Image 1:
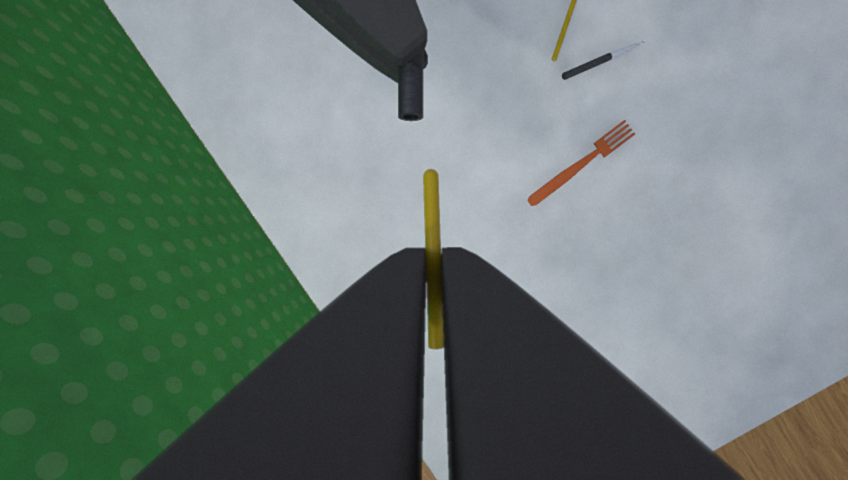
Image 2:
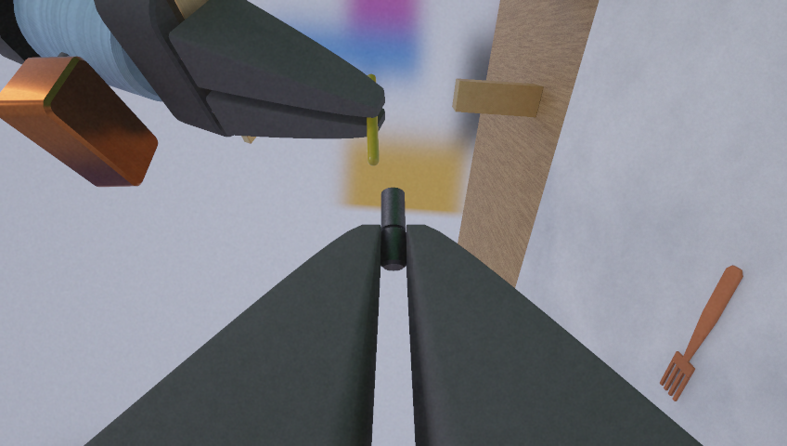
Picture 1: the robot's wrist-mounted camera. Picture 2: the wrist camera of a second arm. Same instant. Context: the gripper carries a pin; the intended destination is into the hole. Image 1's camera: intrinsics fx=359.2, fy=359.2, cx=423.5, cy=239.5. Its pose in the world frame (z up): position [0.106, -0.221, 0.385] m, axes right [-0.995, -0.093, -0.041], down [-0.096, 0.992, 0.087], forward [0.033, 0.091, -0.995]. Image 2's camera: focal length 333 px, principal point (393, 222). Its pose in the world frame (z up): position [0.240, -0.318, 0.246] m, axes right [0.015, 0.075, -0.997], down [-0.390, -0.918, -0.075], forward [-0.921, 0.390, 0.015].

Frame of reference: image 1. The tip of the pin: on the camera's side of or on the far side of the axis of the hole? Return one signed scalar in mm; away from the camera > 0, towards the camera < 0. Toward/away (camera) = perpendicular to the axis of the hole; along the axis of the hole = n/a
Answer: -8.9
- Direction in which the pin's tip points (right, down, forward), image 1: [-0.03, -1.00, 0.04]
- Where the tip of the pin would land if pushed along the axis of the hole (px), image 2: (372, 203)
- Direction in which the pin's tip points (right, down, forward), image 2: [0.05, 0.86, -0.50]
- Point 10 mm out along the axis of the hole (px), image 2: (392, 174)
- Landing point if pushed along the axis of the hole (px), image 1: (430, 108)
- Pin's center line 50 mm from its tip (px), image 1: (435, 314)
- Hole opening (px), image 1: (410, 117)
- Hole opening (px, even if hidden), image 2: (392, 194)
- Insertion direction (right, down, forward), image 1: [0.00, -1.00, 0.00]
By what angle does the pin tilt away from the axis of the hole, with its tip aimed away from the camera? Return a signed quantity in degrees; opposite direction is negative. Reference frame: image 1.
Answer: 2
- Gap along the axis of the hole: 21.0 mm
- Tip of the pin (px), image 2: (373, 164)
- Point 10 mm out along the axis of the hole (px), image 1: (410, 144)
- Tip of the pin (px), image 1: (430, 169)
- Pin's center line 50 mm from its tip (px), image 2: (371, 91)
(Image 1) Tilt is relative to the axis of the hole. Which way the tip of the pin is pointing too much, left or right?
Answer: It points too much to the left.
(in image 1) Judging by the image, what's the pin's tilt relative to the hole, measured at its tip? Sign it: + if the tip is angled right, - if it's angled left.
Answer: -2°
